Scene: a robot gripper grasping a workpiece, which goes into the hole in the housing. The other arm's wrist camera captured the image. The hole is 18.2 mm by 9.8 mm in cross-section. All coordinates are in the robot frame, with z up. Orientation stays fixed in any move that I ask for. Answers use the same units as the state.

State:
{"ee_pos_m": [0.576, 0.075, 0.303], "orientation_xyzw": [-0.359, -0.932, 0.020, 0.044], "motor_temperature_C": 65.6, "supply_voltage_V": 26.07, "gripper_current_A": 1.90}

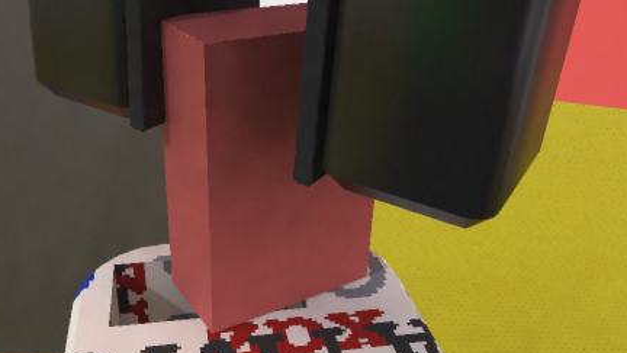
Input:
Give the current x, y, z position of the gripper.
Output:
[0.576, 0.075, 0.303]
